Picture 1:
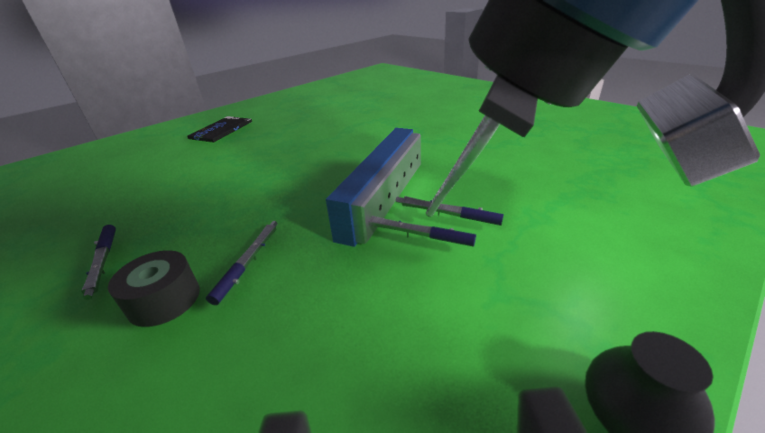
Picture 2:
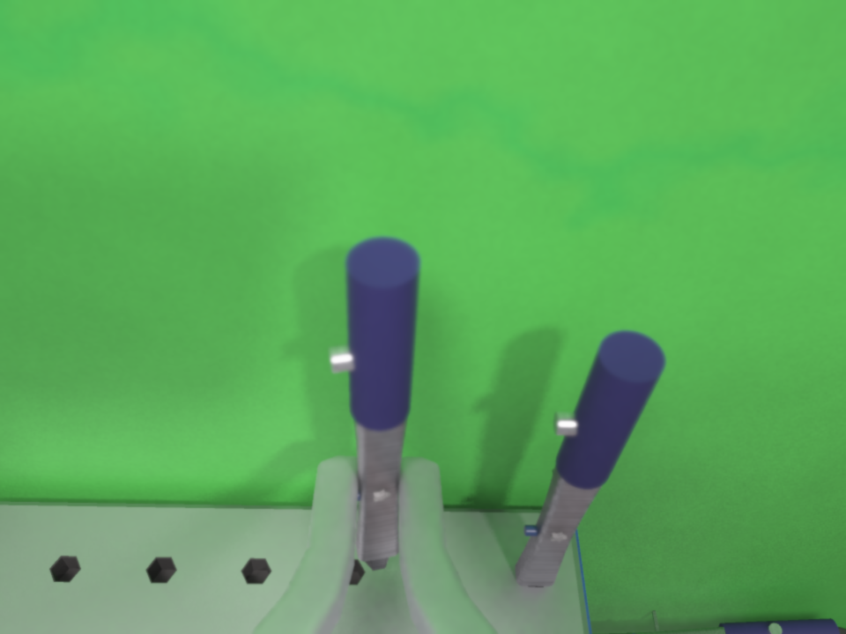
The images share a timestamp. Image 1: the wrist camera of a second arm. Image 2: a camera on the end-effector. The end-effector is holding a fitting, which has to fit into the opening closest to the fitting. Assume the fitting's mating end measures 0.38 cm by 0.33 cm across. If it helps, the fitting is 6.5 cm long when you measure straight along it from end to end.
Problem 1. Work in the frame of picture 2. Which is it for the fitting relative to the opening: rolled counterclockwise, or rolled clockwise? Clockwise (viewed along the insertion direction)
Counterclockwise
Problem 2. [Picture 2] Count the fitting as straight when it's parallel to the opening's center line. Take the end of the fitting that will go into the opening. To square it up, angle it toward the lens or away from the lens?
Away from the lens
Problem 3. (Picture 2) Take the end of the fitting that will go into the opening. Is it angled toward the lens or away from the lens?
Toward the lens
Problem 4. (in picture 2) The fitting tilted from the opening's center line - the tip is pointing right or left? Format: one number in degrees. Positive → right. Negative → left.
+1
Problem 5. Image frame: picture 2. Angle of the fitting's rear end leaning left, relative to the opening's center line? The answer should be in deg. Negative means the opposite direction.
+1
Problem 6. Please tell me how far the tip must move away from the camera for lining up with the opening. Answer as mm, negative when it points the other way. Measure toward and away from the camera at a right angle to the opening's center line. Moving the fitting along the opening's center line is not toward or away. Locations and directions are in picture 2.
+0.7
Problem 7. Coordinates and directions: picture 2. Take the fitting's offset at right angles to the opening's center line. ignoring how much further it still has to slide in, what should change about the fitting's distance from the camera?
make it farther
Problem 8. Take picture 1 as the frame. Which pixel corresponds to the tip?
[396, 199]
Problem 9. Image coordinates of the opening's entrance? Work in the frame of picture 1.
[389, 195]
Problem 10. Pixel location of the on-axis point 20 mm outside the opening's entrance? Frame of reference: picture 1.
[419, 200]
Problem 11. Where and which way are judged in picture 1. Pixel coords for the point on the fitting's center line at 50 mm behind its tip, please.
[477, 214]
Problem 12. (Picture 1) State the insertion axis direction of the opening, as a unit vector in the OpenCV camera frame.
[-0.93, -0.17, 0.33]
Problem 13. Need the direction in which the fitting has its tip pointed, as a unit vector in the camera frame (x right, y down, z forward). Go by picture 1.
[-0.93, -0.20, 0.30]
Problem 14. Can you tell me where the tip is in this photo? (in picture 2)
[377, 560]
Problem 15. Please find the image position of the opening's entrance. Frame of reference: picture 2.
[350, 572]
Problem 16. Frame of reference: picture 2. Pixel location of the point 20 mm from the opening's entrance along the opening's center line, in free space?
[349, 517]
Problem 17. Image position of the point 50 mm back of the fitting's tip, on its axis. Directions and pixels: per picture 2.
[381, 358]
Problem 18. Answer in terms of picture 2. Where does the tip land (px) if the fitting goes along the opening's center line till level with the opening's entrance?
[376, 576]
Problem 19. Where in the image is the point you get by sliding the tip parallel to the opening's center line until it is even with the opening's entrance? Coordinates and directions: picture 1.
[386, 197]
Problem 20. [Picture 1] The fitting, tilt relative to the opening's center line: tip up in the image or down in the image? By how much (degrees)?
Up, 2°
